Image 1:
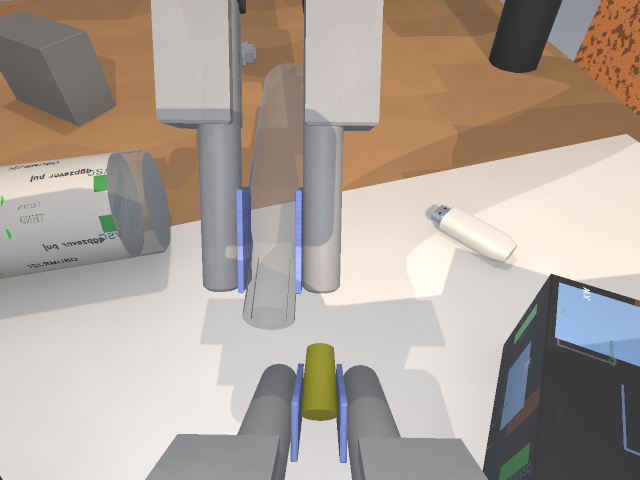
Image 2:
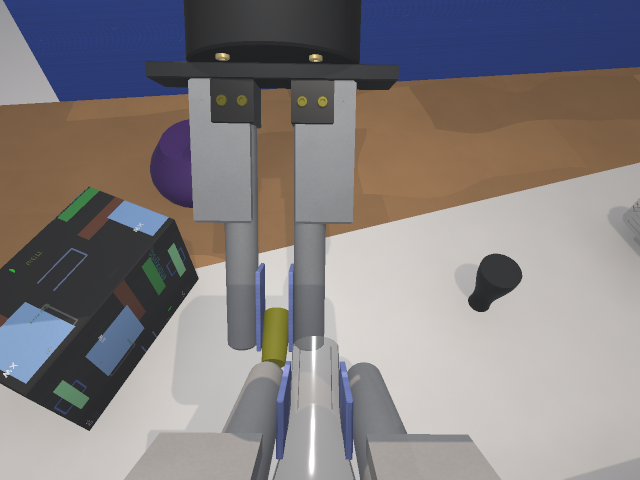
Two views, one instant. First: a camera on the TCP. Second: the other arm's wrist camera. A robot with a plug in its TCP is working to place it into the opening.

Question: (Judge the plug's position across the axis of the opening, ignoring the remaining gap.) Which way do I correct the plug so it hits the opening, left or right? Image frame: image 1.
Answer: left

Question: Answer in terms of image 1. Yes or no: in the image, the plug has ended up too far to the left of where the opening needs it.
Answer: No

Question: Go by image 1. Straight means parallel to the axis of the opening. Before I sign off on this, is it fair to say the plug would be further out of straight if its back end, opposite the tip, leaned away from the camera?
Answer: No

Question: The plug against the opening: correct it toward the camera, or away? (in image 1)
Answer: toward the camera

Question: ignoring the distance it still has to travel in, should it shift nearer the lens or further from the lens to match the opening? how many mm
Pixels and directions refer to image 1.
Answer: nearer the lens, 18.8 mm

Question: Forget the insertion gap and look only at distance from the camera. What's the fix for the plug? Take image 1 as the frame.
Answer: Move it toward the camera.
